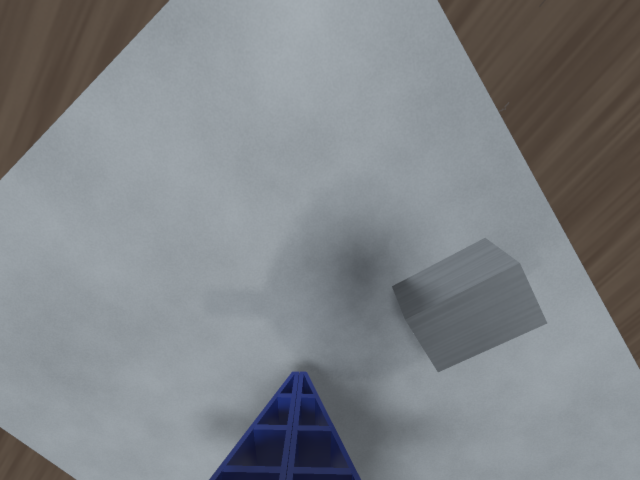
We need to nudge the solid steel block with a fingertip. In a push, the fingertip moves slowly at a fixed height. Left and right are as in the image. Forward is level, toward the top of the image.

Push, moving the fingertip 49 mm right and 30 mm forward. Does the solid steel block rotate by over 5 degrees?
No

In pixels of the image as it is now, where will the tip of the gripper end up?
(424, 322)

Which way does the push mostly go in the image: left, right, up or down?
right

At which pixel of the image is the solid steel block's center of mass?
(462, 303)
